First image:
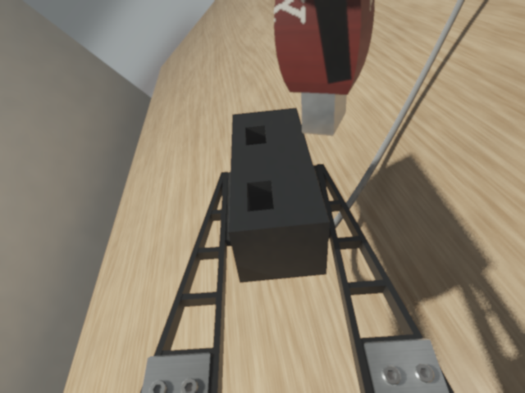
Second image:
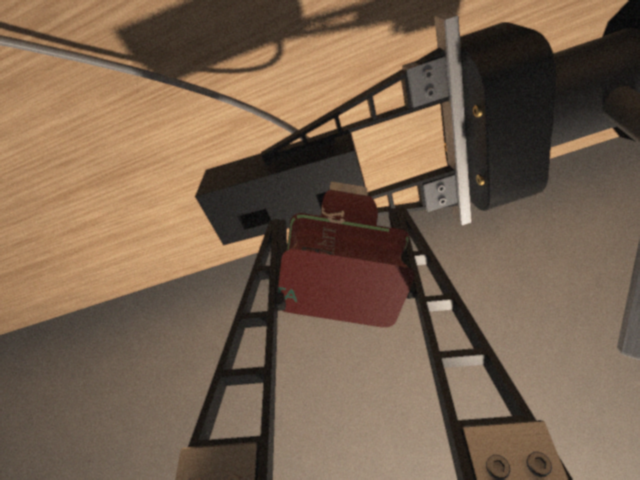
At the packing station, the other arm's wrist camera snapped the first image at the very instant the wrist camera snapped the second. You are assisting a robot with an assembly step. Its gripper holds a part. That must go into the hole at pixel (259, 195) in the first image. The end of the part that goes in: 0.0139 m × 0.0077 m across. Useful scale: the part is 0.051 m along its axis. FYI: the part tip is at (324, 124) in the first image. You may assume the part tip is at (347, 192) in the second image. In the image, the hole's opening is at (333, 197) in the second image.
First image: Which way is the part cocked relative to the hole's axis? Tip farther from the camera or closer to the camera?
closer
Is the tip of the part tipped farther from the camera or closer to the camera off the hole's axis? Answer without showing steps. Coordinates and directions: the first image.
closer
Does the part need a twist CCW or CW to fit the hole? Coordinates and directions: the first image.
It needs a 25° twist CCW.
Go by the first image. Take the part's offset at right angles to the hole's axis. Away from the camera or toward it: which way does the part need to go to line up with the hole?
away
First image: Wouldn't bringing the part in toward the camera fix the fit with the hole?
No
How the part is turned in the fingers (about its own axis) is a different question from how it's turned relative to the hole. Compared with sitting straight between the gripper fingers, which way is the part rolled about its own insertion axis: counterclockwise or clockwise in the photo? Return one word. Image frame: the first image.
clockwise
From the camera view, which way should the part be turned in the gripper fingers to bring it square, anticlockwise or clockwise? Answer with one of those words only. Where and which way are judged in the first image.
anticlockwise
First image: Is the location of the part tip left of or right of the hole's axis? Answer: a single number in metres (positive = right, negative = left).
+0.020
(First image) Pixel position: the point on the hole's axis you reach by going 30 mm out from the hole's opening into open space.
(249, 113)
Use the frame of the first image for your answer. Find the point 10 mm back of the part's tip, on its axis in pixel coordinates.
(325, 84)
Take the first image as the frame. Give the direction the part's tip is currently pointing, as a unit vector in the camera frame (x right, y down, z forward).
[0.09, 0.82, 0.57]
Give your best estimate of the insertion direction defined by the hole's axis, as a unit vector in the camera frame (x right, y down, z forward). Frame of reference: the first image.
[0.09, 0.75, 0.65]
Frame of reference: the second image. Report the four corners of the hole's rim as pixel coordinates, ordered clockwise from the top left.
(315, 194), (346, 186), (351, 201), (320, 209)
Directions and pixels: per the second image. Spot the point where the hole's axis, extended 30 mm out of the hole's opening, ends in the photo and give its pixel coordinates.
(337, 237)
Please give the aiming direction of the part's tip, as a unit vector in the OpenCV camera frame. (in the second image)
[0.08, -0.63, 0.77]
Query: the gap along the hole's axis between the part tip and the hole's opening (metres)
0.029
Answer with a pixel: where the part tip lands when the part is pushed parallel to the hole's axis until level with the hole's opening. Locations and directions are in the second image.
(341, 157)
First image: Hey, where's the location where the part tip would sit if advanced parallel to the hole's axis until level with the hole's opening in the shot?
(321, 208)
